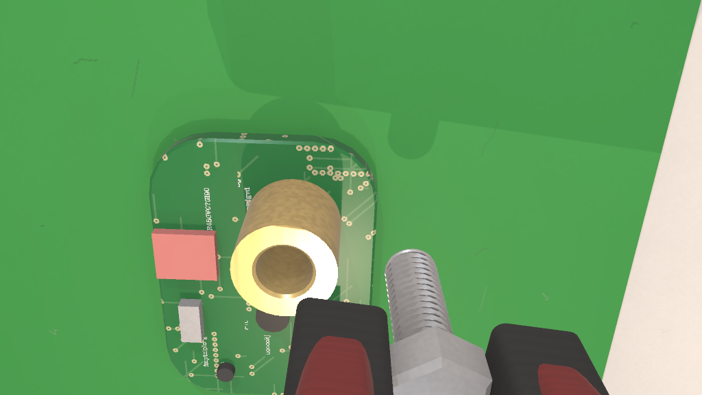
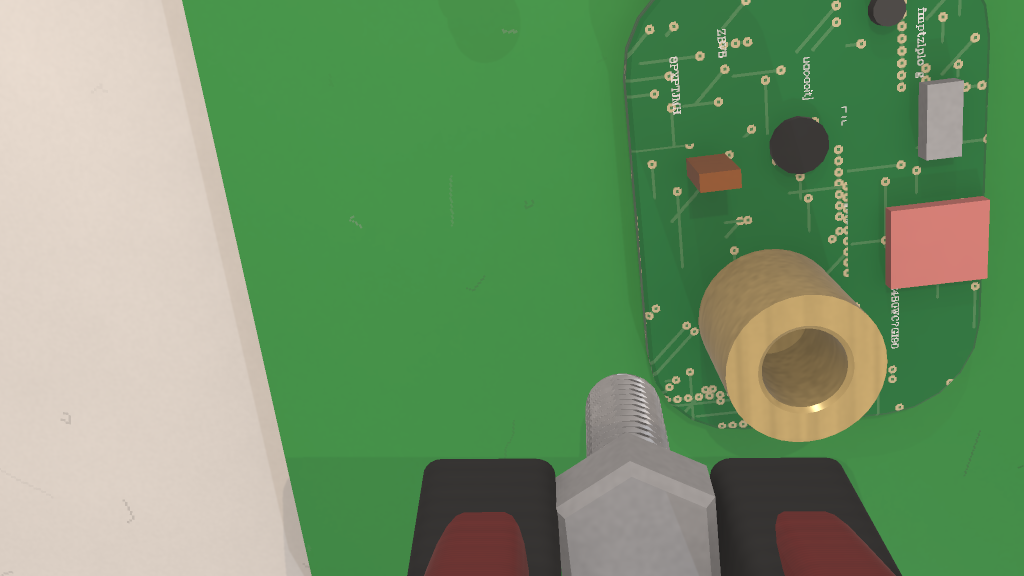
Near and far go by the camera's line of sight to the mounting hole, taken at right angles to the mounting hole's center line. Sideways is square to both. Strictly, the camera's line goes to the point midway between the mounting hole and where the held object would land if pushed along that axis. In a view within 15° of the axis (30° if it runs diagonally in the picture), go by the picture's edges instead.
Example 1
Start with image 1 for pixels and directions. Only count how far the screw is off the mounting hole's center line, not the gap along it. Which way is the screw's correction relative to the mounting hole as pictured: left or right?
Left

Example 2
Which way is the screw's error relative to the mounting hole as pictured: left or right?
Right

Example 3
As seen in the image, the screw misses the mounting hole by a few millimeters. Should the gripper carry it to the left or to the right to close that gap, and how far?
To the left, 19 mm

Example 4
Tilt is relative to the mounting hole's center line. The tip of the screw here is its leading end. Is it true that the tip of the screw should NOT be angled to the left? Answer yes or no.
yes

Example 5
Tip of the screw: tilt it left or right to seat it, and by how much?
Right by 3°

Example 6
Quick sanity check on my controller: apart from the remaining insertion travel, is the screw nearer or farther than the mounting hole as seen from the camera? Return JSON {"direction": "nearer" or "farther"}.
{"direction": "nearer"}

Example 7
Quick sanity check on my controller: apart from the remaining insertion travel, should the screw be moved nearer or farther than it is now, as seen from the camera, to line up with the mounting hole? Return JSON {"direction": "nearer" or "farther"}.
{"direction": "farther"}

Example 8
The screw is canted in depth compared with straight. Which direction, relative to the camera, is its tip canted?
Toward the camera
